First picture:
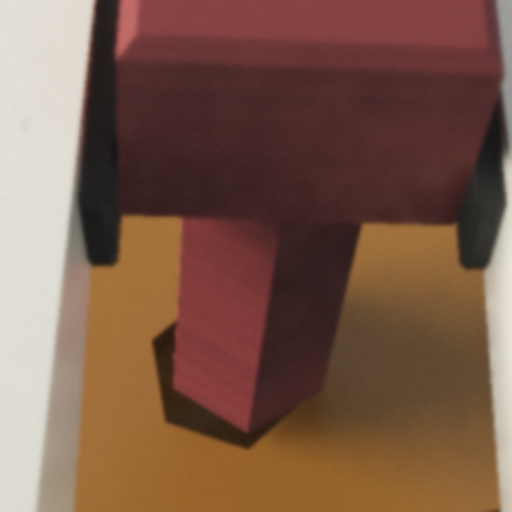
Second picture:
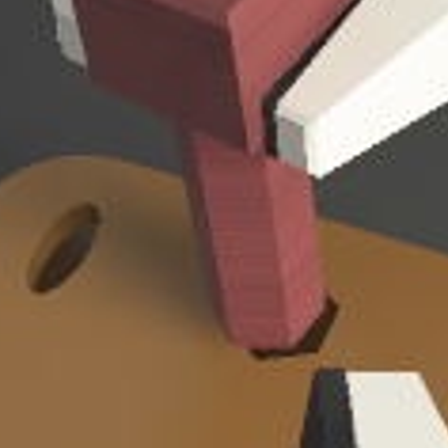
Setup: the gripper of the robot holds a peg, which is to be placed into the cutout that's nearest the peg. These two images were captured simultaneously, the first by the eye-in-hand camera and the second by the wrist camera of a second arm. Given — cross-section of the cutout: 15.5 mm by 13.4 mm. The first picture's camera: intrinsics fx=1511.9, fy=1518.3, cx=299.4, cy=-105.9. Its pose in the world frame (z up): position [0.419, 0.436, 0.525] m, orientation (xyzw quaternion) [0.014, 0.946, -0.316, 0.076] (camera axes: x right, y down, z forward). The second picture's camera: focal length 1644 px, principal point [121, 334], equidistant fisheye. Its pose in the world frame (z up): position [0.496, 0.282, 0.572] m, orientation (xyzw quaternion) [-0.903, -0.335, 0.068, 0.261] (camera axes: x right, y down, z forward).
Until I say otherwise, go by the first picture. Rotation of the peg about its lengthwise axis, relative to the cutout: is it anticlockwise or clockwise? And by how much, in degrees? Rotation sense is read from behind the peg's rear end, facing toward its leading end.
clockwise, 12°

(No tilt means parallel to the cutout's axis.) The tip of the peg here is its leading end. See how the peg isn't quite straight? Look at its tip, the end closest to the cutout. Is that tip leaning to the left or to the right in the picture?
Left

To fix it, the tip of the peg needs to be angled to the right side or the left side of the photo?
It needs to be angled to the right side.

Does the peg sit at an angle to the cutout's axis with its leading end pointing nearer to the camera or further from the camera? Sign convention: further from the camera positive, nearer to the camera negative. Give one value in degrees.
0

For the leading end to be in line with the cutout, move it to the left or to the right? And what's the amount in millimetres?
left, 1.5 mm

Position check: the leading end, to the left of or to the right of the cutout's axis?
right

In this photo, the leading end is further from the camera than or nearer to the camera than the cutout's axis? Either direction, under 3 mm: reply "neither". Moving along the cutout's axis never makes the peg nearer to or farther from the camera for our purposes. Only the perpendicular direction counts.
neither

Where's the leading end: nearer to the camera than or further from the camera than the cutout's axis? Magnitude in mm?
further, 0.9 mm
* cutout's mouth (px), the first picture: [231, 365]
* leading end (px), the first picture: [248, 348]
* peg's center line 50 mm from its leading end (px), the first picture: [293, 28]
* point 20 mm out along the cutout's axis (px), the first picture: [231, 266]
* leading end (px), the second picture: [267, 306]
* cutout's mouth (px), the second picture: [281, 315]
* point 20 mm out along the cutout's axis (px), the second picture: [273, 216]
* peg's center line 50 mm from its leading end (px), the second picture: [220, 18]
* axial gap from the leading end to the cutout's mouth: 1.8 mm
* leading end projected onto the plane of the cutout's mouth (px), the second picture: [267, 314]
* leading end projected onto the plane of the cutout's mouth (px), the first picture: [248, 356]

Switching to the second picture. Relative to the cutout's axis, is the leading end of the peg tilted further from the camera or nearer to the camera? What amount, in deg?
nearer, 1°

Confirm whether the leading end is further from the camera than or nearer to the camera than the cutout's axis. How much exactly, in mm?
further, 0.2 mm

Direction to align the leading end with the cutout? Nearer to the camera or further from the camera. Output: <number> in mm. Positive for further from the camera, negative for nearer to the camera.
-0.2
